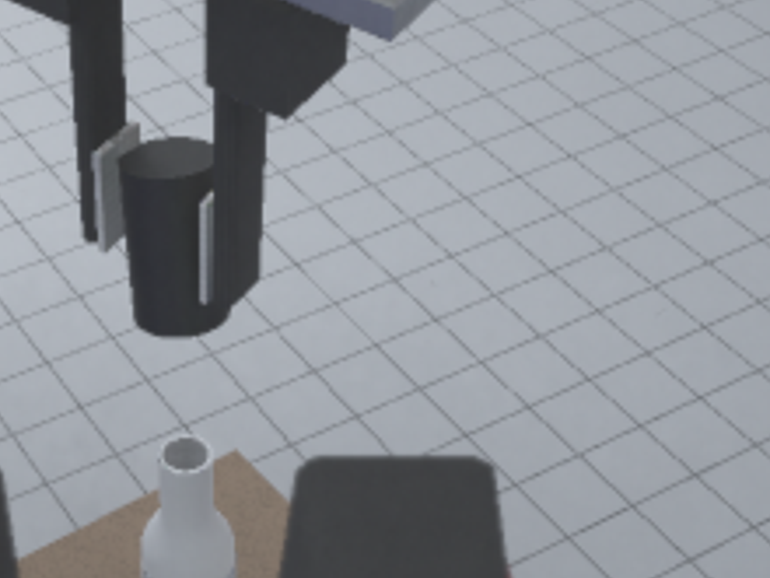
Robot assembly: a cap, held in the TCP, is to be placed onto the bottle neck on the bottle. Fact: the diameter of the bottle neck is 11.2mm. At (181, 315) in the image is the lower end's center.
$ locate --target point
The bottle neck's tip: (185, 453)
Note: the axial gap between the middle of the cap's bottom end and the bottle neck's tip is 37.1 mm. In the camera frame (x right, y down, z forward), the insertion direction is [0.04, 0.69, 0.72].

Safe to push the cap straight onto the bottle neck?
Not yet. Tilt the cap's back end 3° right and 12° to the near side, pivoting on its lower end. Then slide it straight on.
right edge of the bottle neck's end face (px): (213, 453)
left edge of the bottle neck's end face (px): (158, 454)
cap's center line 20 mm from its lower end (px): (173, 215)
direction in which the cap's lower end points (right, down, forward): [0.08, 0.83, 0.55]
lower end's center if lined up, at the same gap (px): (182, 314)
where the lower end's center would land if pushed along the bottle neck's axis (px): (185, 454)
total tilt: 13°
